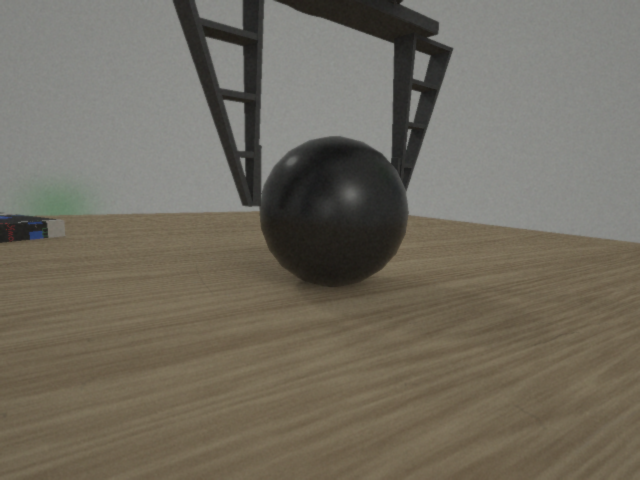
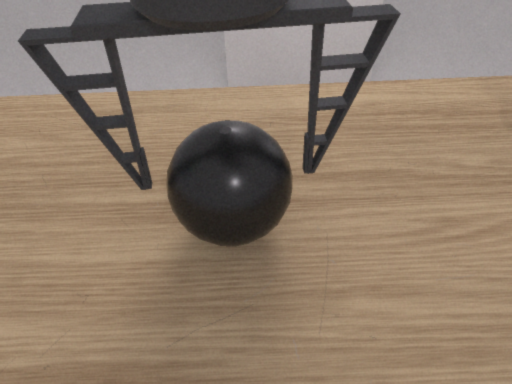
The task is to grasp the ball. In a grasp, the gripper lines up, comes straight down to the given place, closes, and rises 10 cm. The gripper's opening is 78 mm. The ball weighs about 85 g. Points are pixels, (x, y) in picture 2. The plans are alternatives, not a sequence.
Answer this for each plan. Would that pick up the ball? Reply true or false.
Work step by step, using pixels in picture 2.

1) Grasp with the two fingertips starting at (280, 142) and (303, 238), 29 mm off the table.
Way in: clear.
The fingers overlap it by 17 mm from their tips.
They only catch its edge, so the first finger pushes it aside.
Answer: false

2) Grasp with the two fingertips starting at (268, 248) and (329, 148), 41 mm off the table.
Way in: clear.
Between the pads: nothing. They close 7 mm to the side of it.
Answer: false

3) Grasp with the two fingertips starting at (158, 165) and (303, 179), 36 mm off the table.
Way in: clear.
The fingers overlap it by 29 mm from their tips.
Width at the pads: 63 mm
Once gripped, the pads press on it about 15° from head-on.
Weight: about 85 g
Center of mass: (230, 183), 5 mm horizontally from the middle of where it's gripped
The pads can hold that.
Answer: true

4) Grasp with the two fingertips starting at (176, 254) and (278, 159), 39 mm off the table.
Way in: a finger hits the ball at (274, 139).
Answer: false

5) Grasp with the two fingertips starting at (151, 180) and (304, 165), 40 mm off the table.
Way in: clear.
The fingers overlap it by 25 mm from their tips.
Width at the pads: 62 mm
Once gripped, the pads press on it about 10° from head-on.
Weight: about 85 g
Center of mass: (230, 183), 0 mm horizontally from the middle of where it's gripped
The pads can hold that.
Answer: true

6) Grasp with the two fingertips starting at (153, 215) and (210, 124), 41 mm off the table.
Way in: clear.
The fingers overlap it by 16 mm from their tips.
They meet a corner or a slope.
That's too steep for friction to hold.
Answer: false
